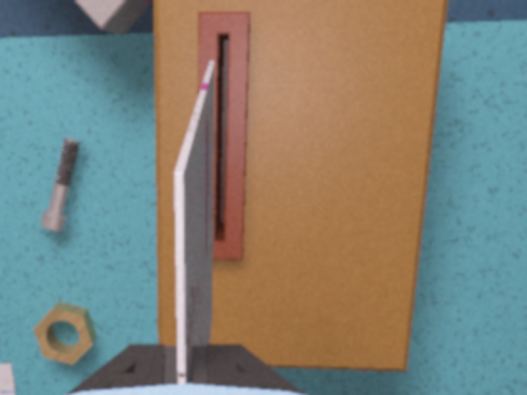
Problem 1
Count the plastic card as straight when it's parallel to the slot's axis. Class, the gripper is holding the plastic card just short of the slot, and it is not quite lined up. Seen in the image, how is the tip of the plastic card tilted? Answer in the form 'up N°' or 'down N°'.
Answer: up 8°
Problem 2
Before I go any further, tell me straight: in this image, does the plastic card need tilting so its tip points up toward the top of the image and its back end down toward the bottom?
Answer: No
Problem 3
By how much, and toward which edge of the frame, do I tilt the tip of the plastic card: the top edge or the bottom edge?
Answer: 8° toward the bottom edge
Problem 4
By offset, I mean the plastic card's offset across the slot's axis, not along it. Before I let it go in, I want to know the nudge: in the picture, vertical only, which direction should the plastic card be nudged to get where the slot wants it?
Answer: Up
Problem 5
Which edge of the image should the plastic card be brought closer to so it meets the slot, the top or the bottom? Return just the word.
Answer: top
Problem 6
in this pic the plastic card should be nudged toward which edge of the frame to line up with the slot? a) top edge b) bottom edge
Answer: a
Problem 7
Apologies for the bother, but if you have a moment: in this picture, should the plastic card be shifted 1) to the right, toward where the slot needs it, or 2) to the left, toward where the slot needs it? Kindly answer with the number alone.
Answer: 2
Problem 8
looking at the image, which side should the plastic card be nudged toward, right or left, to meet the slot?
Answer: left
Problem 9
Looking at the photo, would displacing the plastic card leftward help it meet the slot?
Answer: Yes
